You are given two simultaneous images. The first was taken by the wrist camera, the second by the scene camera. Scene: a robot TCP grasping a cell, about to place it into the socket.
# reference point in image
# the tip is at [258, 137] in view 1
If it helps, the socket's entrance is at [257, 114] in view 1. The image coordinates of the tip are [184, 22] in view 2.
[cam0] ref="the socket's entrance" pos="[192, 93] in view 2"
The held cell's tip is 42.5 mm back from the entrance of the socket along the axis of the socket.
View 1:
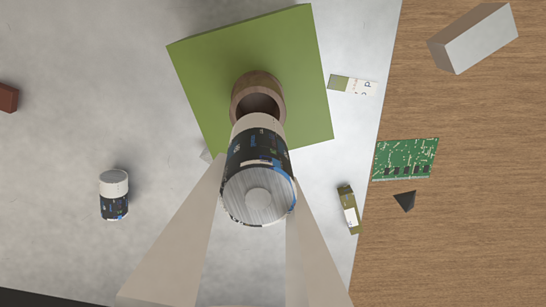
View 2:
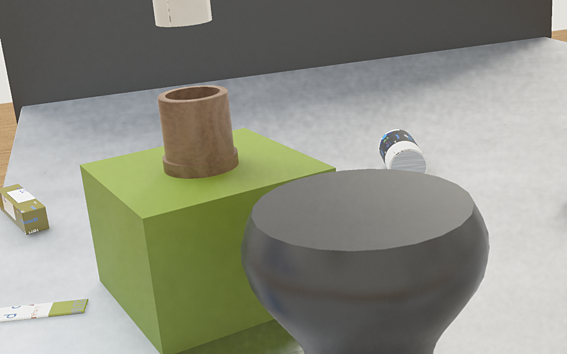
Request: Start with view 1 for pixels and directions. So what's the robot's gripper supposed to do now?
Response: It's lined up and straight, so slide it straight in.

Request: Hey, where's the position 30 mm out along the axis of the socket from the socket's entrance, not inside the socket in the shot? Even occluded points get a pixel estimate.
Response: [257, 129]

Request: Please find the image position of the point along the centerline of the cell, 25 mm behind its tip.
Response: [258, 157]

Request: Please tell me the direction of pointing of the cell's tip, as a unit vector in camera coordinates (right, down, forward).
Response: [-0.05, -0.46, 0.89]

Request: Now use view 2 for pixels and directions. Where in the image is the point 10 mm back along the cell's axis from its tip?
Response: [182, 5]

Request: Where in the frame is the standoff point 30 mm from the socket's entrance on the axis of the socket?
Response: [186, 43]

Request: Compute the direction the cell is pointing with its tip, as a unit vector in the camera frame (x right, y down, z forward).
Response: [0.08, 0.94, 0.33]

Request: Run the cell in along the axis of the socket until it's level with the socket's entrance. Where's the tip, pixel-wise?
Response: [192, 93]

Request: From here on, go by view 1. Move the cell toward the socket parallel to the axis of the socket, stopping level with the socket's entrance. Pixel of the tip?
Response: [257, 114]
